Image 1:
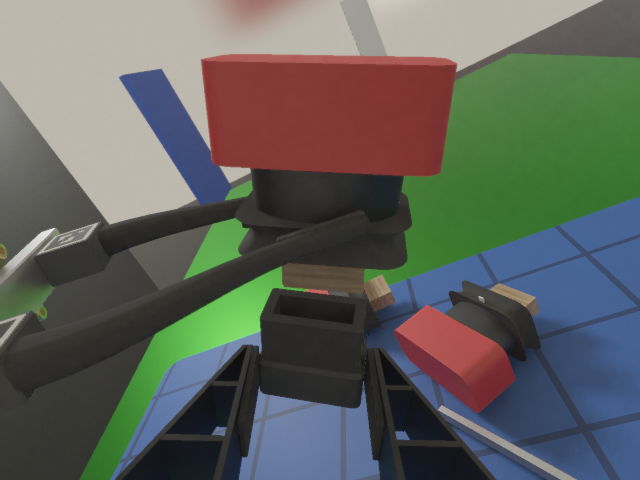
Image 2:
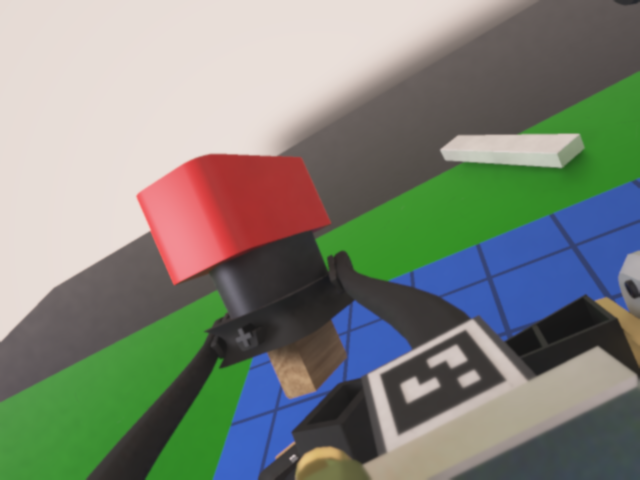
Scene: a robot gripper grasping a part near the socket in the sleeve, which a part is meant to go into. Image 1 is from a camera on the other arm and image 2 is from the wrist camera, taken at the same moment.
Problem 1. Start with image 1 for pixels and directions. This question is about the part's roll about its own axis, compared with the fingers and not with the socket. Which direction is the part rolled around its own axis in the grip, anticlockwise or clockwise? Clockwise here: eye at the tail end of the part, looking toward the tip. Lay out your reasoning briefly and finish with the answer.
Across its tip, its midline runs from [287, 279] to [361, 285]
Square in the fingers, that would run from [286, 286] to [359, 278]
So it's rolled about 19° clockwise
Final answer: clockwise
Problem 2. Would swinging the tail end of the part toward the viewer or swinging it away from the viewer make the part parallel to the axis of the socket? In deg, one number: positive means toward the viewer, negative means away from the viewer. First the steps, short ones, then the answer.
Tip at [324, 282]
50 mm back along its center line: [327, 114]
If it were straight, that would be at [329, 116]
The difference has a component of 2.4 px away from the viewer
At about 0.99 px/mm, that's 2.4 / 0.99 = 2.4 mm
Its tail end leans asin(2.4 / 50) = 3° that way, so its tip points toward the viewer
Final answer: 3
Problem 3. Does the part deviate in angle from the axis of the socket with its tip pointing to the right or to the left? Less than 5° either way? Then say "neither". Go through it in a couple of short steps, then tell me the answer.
Tip at [324, 282]
50 mm back along its center line: [327, 114]
If it were straight, that would be at [329, 116]
The difference has a component of 2.1 px to the left
At about 4.04 px/mm, that's 2.1 / 4.04 = 0.5 mm
Its tail end leans asin(0.5 / 50) = 1° that way, so its tip points to the right
Final answer: neither
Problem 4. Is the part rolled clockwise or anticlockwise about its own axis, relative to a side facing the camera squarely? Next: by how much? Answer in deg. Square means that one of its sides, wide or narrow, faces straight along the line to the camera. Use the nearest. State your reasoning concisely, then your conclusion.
Across its tip, its midline runs from [287, 279] to [361, 285]
Square to the camera, that would run from [286, 281] to [361, 283]
So it's rolled about 6° clockwise
Final answer: clockwise, 6°
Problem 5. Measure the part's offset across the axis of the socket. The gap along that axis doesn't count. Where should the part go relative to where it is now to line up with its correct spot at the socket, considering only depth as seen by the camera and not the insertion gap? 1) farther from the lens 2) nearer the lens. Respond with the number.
2
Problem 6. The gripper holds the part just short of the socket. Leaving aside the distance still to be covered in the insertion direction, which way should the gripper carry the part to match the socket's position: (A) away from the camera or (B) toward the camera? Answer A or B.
B
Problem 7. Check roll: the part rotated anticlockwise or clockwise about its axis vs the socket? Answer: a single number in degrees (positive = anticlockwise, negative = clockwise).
3
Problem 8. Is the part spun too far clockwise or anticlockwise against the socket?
anticlockwise
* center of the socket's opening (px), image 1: [314, 308]
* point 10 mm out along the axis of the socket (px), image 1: [315, 282]
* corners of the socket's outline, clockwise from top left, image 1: [279, 294], [355, 304], [352, 324], [272, 313]
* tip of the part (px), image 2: [320, 377]
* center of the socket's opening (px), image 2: [340, 400]
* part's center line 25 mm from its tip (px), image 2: [284, 296]
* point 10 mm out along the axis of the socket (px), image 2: [326, 366]
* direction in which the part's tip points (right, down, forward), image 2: [0.41, 0.91, -0.03]
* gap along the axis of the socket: 7.0 mm
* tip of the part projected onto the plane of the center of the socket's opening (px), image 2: [329, 400]
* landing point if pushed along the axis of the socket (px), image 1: [323, 300]
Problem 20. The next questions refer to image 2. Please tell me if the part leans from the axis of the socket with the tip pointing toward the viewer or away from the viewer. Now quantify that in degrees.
toward, 1°
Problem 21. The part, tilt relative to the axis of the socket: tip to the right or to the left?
right
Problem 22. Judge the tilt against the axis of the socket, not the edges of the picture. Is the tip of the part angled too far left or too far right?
Too far right
